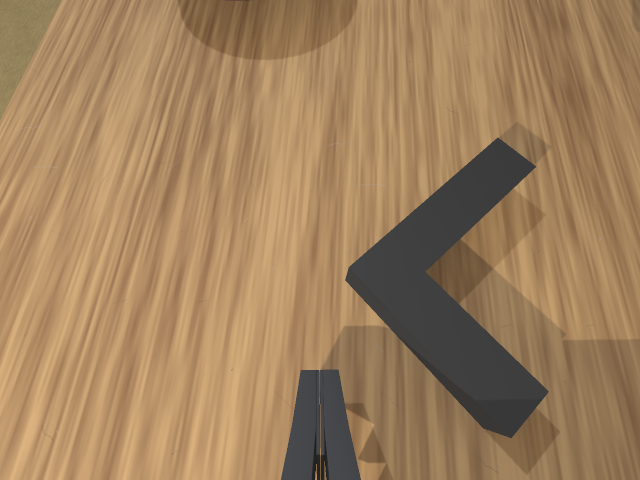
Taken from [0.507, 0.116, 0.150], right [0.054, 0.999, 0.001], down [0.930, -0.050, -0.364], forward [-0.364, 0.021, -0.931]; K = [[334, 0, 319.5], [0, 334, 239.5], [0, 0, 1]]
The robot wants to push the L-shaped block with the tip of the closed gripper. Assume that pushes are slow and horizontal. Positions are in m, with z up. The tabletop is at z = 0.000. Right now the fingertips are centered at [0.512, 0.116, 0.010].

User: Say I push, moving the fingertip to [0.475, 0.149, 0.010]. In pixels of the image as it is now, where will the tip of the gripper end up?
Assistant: [393, 285]

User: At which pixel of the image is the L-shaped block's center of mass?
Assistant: [444, 267]

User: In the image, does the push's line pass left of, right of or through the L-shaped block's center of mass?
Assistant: Left of it

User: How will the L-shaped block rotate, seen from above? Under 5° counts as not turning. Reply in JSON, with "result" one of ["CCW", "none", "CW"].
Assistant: {"result": "CW"}

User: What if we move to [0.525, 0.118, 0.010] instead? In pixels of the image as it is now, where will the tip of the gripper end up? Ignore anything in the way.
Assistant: [328, 421]

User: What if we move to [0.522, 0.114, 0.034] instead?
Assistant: [316, 425]

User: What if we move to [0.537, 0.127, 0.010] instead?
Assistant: [355, 460]
